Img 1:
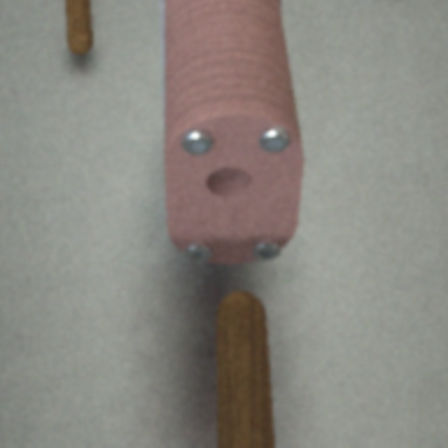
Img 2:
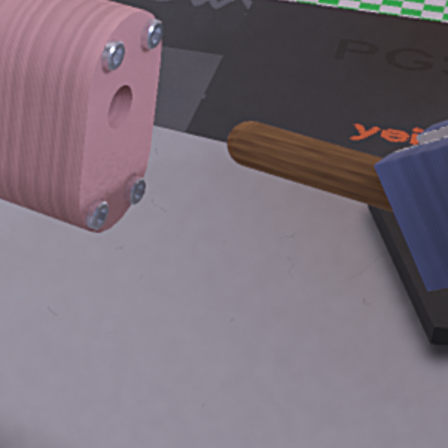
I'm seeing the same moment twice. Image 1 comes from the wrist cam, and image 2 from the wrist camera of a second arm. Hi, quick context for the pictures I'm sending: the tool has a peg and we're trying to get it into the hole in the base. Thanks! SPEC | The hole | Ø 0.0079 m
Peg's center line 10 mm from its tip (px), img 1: (243, 360)
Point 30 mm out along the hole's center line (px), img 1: (241, 358)
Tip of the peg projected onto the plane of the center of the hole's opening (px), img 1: (232, 181)
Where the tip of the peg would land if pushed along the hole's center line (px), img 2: (121, 104)
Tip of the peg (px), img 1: (240, 295)
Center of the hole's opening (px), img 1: (228, 182)
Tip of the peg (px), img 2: (230, 138)
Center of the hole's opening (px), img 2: (120, 107)
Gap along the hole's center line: 0.0207 m
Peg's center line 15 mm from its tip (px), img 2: (313, 162)
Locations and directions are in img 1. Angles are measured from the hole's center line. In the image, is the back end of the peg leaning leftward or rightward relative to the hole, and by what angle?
Leftward, 2°
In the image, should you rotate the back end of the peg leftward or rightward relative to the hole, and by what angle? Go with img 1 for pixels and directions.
Rightward, 2°
